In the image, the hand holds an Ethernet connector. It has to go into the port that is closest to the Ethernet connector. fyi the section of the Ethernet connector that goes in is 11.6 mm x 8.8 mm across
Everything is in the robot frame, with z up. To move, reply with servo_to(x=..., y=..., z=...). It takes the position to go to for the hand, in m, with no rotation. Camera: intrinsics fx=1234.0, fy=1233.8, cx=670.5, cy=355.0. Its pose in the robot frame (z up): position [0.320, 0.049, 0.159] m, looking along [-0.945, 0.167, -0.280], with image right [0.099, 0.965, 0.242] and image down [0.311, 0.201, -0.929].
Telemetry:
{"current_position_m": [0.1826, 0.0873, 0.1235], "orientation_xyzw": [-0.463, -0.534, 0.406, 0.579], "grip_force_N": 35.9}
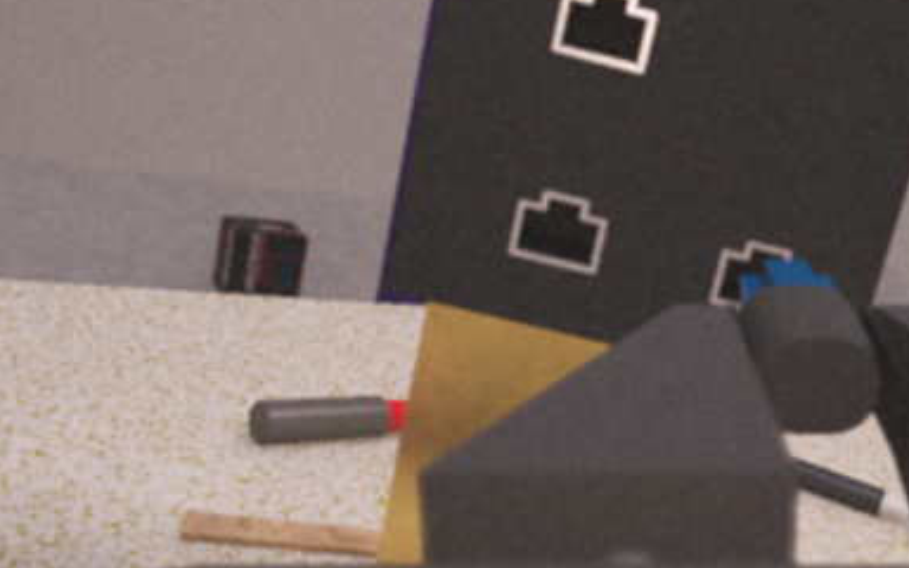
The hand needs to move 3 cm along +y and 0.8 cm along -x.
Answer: servo_to(x=0.1746, y=0.1173, z=0.1235)
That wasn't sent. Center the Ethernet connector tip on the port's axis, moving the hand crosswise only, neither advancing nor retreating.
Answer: servo_to(x=0.1826, y=0.0872, z=0.1184)
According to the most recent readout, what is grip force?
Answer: 35.9 N
